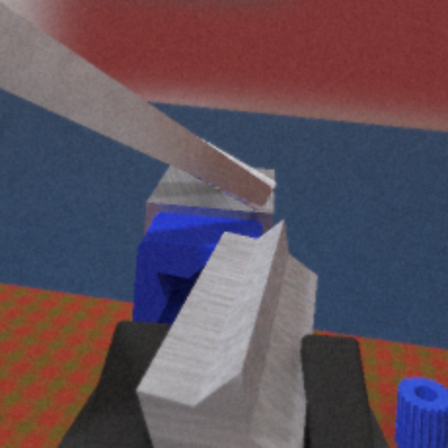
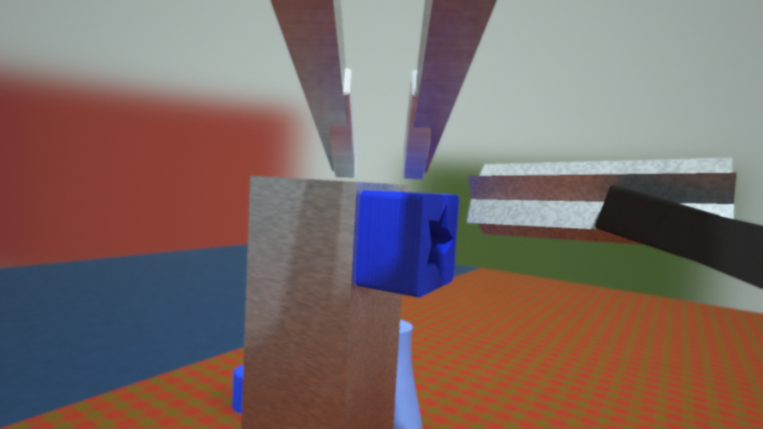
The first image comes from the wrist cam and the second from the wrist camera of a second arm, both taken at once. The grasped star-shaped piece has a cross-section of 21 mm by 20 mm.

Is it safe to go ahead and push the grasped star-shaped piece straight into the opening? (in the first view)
Not yet. Tilt the grasped star-shaped piece's rear end 6° right and 2° away from the camera, pivoting on its tip. Shift the grasped star-shaped piece 13.1 mm left and 13.6 mm away from the camera. Then guide it straight in.
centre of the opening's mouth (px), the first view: x=195, y=306
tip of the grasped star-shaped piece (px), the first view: x=264, y=268
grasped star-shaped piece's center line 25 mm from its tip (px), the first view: x=246, y=325
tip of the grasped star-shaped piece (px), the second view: x=479, y=199
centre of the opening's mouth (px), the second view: x=439, y=242
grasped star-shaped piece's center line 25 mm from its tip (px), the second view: x=570, y=201
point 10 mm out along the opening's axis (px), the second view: x=475, y=246
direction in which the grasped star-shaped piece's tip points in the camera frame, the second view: [-0.83, -0.04, 0.56]
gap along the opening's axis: 6.0 mm
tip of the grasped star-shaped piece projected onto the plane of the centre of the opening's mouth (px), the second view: x=460, y=198
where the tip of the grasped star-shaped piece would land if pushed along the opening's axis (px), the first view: x=264, y=256
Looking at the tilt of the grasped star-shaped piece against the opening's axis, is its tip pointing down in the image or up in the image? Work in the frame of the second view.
down
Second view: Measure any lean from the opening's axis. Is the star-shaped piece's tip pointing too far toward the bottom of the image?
Yes
